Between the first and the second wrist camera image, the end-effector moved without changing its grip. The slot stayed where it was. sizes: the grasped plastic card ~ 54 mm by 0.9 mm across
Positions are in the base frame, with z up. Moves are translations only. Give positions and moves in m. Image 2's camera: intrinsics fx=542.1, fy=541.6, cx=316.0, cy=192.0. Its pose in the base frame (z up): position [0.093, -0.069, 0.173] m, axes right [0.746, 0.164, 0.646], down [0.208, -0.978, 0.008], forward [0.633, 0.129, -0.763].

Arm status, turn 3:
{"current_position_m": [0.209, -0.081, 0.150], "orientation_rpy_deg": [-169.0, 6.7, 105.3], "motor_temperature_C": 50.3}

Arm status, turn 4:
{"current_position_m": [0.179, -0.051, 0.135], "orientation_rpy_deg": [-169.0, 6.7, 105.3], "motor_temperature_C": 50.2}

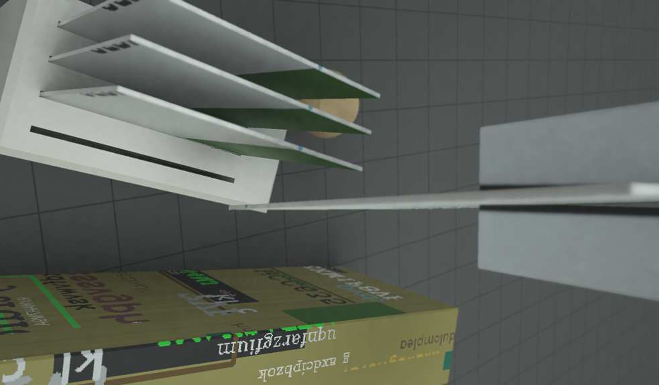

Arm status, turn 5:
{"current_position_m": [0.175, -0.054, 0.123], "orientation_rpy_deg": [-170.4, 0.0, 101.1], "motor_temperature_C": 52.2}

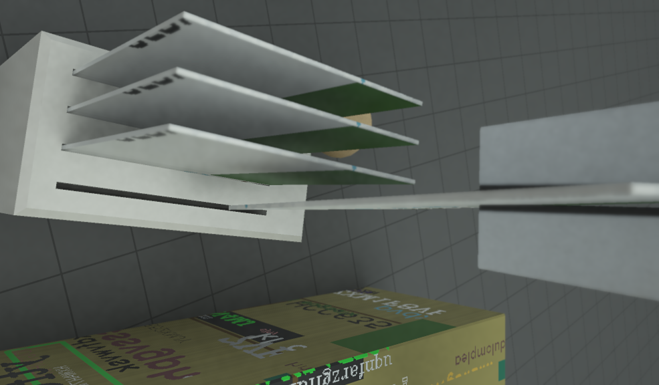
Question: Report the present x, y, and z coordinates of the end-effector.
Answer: [0.175, -0.054, 0.123]
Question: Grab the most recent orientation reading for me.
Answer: [-170.4, 0.0, 101.1]
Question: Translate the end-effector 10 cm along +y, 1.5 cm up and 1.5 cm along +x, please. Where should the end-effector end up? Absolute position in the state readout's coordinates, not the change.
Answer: [0.190, 0.046, 0.138]
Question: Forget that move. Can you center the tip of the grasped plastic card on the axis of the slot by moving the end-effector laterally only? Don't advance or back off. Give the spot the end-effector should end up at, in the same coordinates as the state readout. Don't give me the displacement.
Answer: [0.146, -0.059, 0.123]
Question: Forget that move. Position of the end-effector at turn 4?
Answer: [0.179, -0.051, 0.135]
